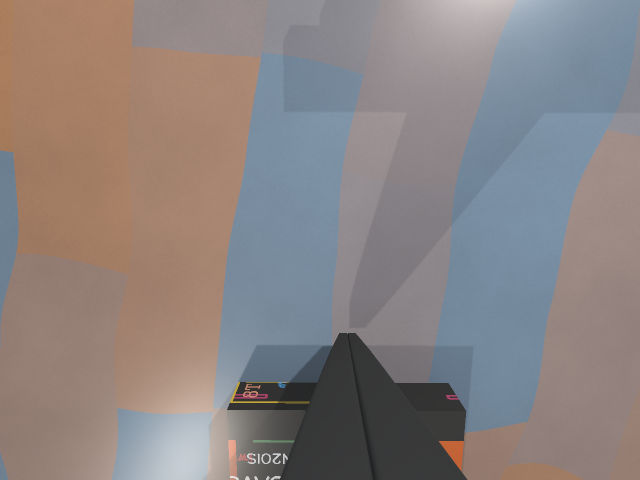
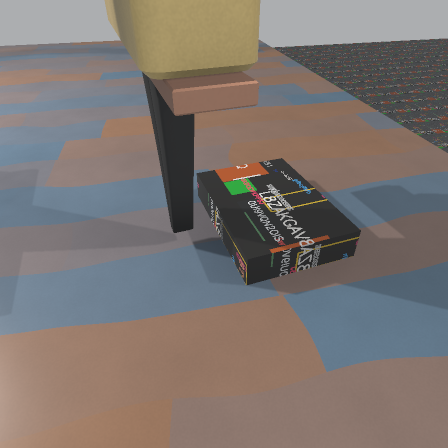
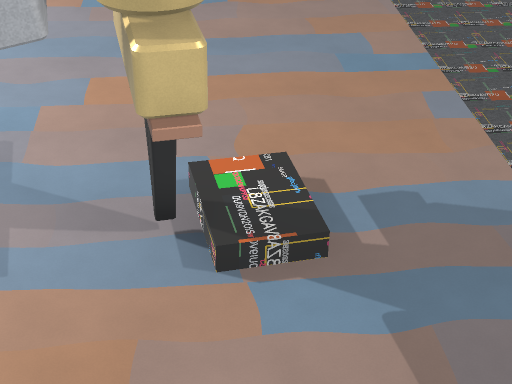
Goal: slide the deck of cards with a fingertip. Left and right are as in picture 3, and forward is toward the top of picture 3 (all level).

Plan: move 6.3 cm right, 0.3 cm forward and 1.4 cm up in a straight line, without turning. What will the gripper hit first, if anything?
The deck of cards
